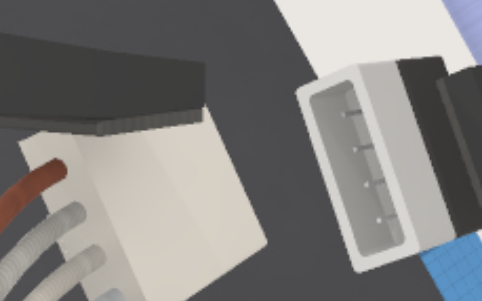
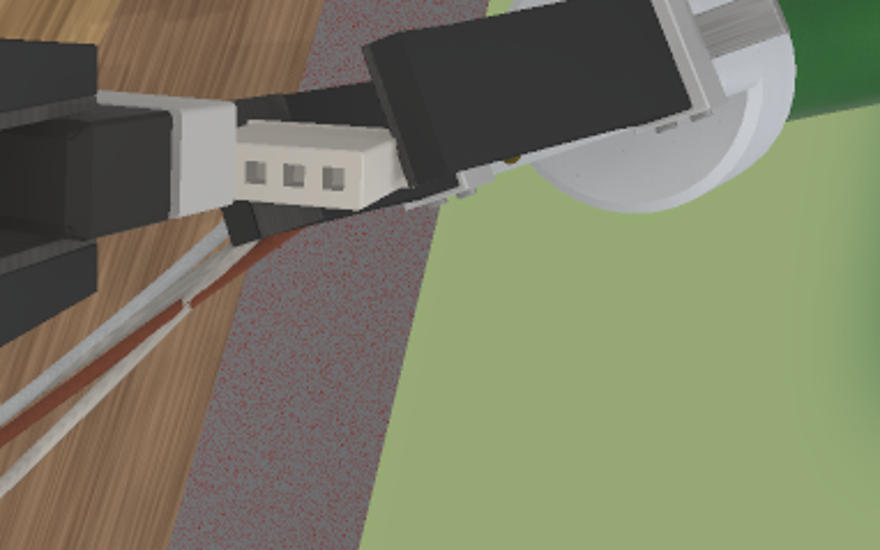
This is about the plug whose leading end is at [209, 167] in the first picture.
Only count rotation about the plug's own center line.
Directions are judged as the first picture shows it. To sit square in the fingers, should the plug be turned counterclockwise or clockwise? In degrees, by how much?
clockwise, 22.9 degrees
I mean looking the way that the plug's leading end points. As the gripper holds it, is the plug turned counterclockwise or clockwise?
counterclockwise
